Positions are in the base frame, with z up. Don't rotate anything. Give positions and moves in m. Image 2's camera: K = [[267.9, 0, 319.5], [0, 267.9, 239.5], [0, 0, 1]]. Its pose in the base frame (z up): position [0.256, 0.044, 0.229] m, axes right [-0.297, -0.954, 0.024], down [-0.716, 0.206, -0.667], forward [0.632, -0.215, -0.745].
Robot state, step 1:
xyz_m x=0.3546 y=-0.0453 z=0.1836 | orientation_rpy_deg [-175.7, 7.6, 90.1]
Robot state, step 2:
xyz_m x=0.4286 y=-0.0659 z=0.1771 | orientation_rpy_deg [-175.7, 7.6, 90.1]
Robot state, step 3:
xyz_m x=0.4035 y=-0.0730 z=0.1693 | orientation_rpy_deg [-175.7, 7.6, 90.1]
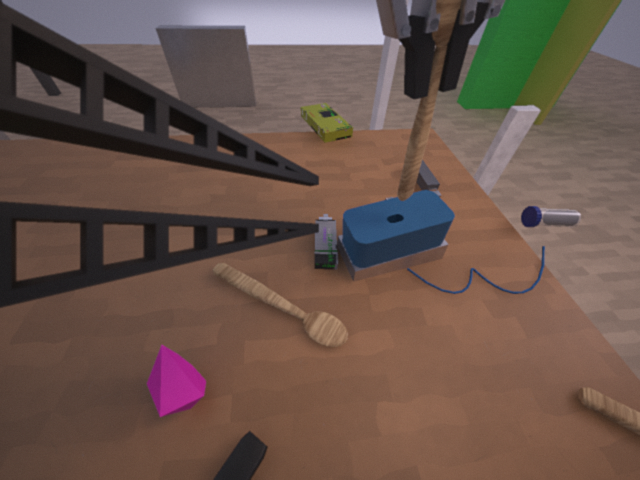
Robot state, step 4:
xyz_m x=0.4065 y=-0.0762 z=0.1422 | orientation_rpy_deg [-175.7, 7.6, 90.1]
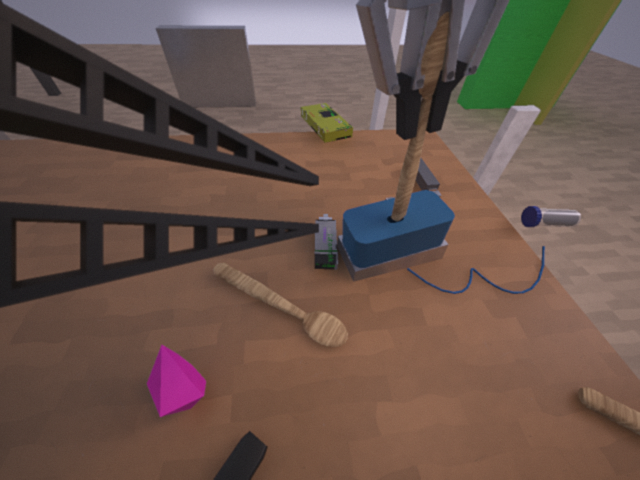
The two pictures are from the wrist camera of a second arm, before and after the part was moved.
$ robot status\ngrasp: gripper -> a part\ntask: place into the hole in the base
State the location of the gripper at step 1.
x=0.3546 y=-0.0453 z=0.1836
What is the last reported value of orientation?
[-175.7, 7.6, 90.1]
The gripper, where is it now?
x=0.4065 y=-0.0762 z=0.1422
